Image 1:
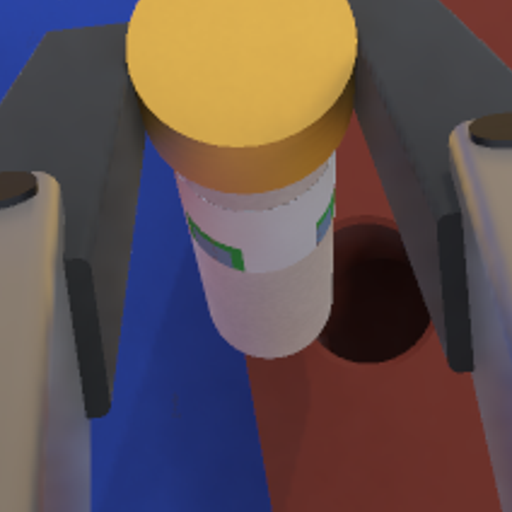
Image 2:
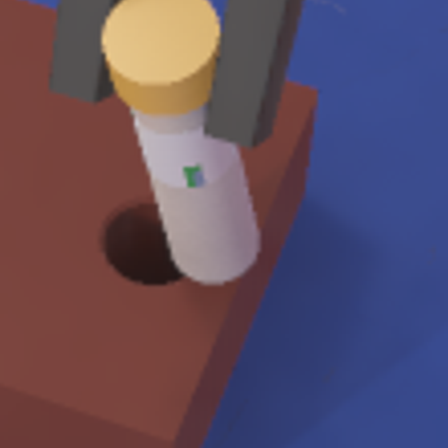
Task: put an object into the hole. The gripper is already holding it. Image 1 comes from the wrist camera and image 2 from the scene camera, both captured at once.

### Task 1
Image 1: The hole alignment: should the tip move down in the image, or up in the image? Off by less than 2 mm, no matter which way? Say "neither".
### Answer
neither
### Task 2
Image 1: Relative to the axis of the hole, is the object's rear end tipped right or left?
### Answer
right
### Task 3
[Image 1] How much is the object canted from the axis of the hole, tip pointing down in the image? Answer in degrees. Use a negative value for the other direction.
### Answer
10
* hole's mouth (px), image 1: [366, 291]
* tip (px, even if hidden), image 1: [270, 297]
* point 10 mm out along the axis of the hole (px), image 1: [359, 280]
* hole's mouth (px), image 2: [153, 241]
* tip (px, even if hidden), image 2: [216, 247]
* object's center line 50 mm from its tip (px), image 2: [177, 99]
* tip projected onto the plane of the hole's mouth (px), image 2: [214, 265]
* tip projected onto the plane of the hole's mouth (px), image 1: [276, 303]
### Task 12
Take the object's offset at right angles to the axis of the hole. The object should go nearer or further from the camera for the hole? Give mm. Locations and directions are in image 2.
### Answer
Further, 4.1 mm.
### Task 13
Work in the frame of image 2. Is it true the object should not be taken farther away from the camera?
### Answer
No
